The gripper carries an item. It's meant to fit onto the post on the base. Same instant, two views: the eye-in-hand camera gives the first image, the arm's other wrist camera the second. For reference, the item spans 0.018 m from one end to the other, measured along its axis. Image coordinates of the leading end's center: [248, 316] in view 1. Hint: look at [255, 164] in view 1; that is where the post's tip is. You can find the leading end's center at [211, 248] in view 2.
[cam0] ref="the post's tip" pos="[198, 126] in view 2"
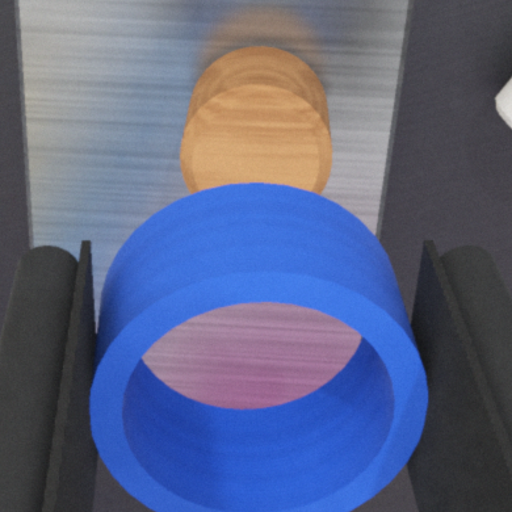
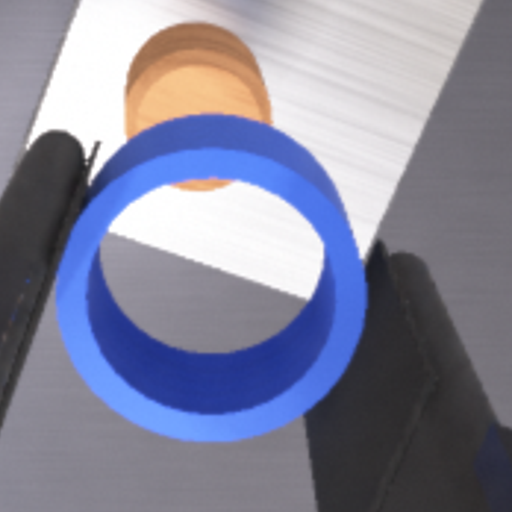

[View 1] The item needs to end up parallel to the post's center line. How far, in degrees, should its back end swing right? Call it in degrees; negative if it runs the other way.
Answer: -4.6
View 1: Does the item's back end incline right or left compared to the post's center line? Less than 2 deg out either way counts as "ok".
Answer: Right
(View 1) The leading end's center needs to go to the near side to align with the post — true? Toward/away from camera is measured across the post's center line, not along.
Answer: No
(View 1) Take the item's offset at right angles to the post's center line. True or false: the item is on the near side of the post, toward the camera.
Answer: True
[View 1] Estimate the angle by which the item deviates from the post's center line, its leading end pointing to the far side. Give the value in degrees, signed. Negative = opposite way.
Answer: -3.1
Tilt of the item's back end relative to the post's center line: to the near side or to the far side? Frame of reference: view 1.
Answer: Far side
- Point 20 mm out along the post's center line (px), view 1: [252, 224]
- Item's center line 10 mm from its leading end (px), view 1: [253, 369]
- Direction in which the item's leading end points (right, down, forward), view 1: [0.00, -0.61, 0.80]
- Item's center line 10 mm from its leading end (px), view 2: [211, 276]
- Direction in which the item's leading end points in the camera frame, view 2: [0.00, -0.25, 0.97]
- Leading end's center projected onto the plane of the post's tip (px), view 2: [195, 133]
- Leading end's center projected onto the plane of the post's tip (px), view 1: [256, 156]
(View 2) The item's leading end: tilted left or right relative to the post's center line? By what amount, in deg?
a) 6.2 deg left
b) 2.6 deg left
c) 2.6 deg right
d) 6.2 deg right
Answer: c
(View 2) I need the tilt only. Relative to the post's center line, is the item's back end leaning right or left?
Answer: Left
